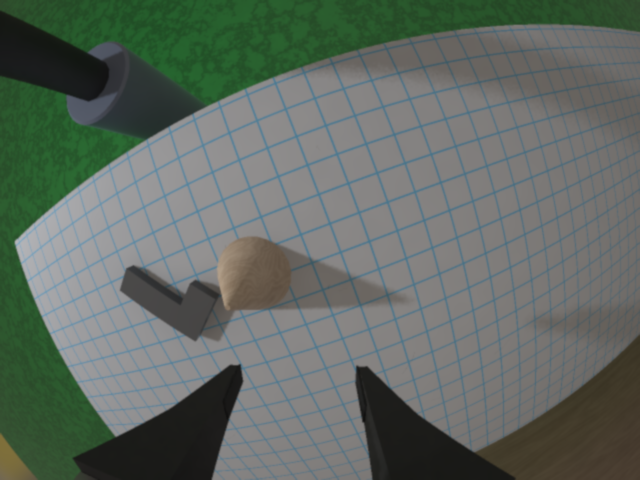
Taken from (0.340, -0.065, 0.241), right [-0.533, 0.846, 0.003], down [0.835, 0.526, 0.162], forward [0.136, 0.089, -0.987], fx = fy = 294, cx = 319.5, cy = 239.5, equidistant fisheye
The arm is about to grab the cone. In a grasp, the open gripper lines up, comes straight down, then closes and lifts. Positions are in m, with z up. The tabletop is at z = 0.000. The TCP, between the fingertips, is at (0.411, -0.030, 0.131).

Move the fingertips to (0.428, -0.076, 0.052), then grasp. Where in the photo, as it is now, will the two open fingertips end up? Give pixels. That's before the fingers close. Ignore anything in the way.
(204, 292) and (273, 294)

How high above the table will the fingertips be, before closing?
0.052 m

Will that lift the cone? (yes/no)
yes

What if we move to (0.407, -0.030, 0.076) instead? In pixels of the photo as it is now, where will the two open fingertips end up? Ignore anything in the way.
(265, 317) and (349, 317)

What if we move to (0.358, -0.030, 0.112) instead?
(304, 267) and (414, 265)

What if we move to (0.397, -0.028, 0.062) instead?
(280, 298) and (358, 298)

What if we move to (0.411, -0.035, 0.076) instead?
(256, 318) and (339, 318)

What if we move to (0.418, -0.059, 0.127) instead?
(187, 346) and (293, 352)

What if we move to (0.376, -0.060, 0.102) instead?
(235, 261) and (338, 260)
